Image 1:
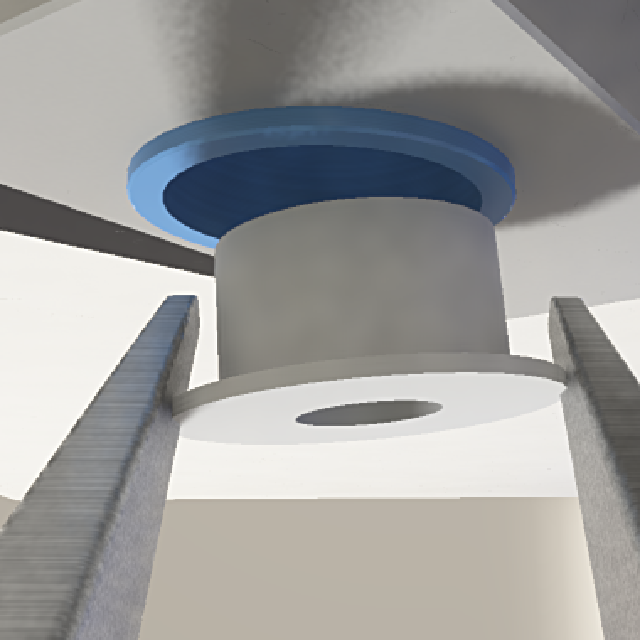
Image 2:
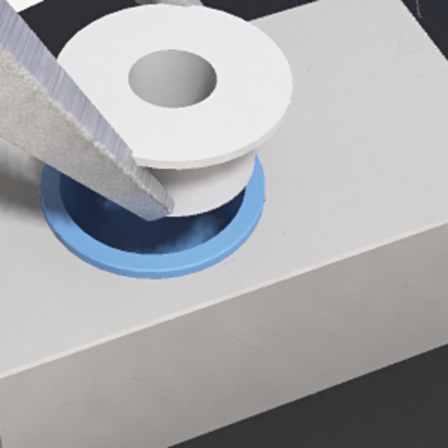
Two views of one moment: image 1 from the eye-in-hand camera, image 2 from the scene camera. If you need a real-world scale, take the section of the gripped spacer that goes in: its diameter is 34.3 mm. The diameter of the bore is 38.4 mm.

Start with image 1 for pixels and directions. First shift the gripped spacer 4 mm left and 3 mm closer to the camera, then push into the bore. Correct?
Not yet. Tilt the gripped spacer's back end 4 deg left, pivoting on its leading end. Then make that move, and guide it straight in.
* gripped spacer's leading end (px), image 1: (356, 247)
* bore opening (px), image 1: (324, 207)
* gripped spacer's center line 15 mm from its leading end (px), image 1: (365, 367)
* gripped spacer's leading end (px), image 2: (170, 156)
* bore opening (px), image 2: (152, 181)
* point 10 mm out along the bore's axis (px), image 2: (152, 148)
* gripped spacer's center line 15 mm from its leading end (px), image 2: (172, 100)
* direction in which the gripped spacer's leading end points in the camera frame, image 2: [-0.02, 0.63, 0.78]
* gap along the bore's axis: 4 mm
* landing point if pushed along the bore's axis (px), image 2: (170, 170)
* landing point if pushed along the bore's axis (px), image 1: (356, 215)

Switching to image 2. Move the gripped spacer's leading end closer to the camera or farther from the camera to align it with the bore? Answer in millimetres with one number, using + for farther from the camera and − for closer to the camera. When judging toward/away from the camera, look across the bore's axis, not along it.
-3

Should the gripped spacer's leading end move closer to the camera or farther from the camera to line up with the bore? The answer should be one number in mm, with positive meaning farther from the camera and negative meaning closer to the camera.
-3
